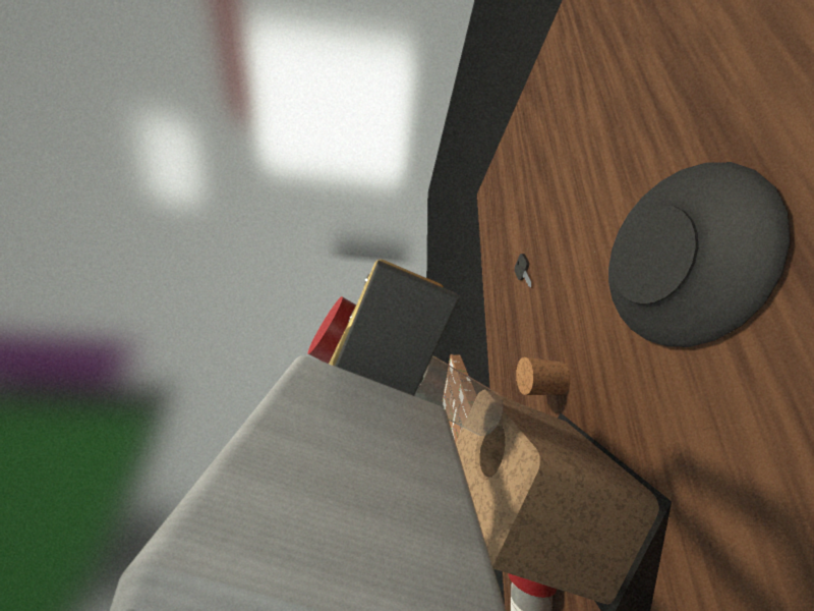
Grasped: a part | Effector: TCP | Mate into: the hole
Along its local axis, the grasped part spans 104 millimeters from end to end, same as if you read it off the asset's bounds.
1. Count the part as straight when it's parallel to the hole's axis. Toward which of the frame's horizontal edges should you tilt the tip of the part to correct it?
Toward the top edge
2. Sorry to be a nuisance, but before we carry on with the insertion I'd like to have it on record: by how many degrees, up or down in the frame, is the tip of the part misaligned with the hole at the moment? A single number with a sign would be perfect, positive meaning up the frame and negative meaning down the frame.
-6°
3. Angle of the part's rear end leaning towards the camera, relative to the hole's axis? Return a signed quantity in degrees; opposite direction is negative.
12
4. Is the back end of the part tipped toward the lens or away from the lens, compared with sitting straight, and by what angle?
Toward the lens, 12°
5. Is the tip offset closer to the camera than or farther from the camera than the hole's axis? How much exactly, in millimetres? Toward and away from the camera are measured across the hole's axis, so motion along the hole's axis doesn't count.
farther, 1.9 mm
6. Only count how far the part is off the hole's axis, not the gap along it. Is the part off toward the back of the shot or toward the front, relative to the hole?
Toward the back
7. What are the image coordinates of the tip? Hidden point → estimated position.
(487, 413)
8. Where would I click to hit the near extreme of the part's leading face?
(500, 418)
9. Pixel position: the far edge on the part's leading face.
(475, 409)
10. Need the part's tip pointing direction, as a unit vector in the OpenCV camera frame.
[0.81, 0.50, 0.29]
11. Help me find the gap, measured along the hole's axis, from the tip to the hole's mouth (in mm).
5.6 mm
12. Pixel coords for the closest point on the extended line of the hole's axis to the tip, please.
(480, 445)
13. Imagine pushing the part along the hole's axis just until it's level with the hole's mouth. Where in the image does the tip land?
(495, 416)
